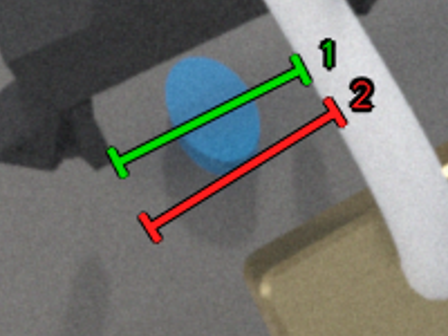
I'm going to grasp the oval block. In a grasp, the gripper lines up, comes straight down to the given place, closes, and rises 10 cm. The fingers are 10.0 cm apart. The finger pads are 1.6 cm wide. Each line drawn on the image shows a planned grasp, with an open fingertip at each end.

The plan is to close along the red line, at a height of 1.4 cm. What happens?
It slips out as the fingers close.
